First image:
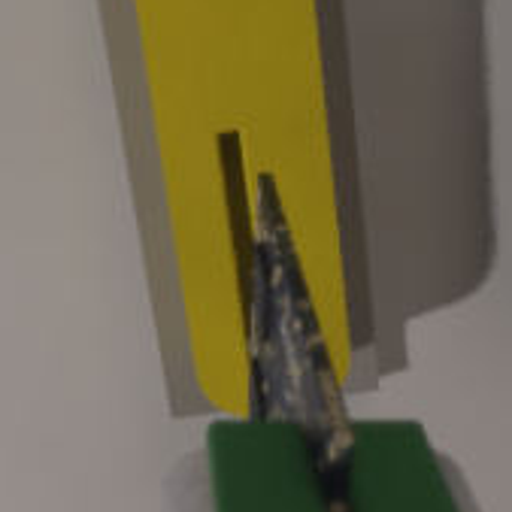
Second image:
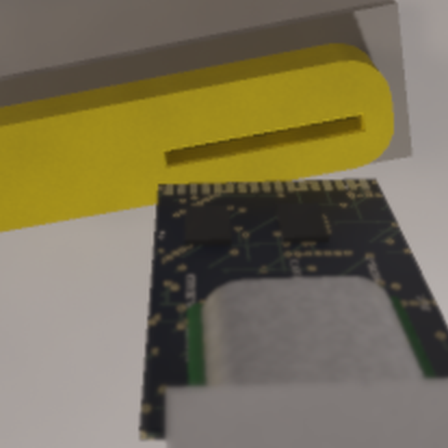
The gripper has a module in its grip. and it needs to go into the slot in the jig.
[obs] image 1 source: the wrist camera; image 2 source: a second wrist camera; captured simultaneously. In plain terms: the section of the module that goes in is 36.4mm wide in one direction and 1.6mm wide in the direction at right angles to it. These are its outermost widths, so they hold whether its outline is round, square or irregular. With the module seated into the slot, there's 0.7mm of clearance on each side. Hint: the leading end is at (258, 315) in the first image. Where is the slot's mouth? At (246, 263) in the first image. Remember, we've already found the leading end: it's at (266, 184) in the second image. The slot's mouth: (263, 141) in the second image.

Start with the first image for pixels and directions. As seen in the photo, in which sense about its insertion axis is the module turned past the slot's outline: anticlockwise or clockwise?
clockwise
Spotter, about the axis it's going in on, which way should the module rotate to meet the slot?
Counterclockwise
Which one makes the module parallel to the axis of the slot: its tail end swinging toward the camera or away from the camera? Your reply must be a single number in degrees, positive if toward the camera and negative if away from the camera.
-1
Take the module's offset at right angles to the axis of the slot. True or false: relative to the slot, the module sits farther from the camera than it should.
False
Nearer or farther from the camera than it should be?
nearer
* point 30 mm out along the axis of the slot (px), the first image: (271, 373)
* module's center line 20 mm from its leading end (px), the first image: (275, 399)
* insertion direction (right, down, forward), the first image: [0.00, -0.38, 0.93]
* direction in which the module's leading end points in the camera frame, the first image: [0.01, -0.36, 0.93]
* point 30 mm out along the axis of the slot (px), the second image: (282, 217)
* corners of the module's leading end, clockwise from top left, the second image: (157, 183), (375, 177), (375, 186), (158, 192)
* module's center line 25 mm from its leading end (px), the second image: (282, 267)
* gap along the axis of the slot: 17.9 mm
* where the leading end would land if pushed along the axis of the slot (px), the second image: (256, 142)
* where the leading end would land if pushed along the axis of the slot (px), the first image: (244, 255)
